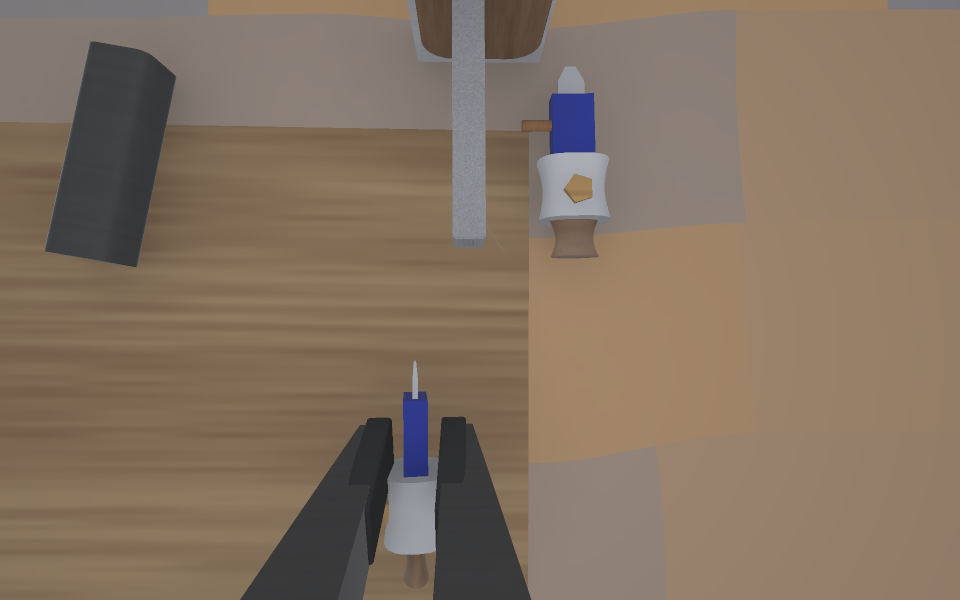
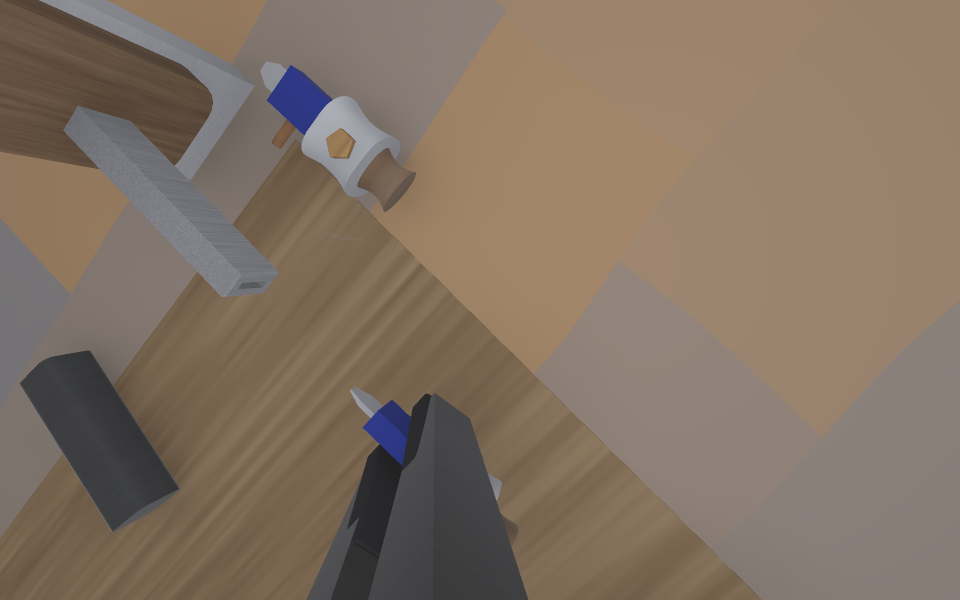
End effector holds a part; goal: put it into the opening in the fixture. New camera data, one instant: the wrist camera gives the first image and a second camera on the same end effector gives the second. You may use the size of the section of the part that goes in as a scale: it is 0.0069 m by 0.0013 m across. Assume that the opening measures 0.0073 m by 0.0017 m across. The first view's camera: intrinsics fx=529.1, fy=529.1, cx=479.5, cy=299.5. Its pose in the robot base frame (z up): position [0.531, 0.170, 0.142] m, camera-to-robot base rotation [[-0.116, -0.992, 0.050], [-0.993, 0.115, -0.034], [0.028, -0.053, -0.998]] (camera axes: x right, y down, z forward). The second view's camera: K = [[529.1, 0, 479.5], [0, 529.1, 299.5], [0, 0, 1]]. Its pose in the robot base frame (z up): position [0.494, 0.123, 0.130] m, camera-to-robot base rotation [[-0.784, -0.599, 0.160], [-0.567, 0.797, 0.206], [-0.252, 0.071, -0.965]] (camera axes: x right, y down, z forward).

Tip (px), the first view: (414, 360)
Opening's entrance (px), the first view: (469, 243)
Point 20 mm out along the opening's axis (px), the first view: (469, 347)
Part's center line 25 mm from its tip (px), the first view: (415, 467)
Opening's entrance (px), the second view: (252, 285)
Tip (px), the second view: (352, 388)
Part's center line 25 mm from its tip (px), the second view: (429, 462)
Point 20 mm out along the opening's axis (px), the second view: (321, 356)
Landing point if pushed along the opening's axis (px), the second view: (285, 319)
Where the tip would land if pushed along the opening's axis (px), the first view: (414, 258)
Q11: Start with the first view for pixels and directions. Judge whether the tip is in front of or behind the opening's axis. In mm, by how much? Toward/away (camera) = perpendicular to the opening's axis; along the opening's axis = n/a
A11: 22.9 mm behind
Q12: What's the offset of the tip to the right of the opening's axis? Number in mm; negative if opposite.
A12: -11.5
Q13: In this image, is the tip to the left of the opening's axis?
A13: Yes
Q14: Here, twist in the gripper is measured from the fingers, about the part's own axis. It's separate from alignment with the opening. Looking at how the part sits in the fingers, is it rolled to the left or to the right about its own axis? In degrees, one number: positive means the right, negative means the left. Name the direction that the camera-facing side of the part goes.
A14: 6
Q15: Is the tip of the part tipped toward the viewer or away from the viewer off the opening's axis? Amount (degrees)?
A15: 4° toward
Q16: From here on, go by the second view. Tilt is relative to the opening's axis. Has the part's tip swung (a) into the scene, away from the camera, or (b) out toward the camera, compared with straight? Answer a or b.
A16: b
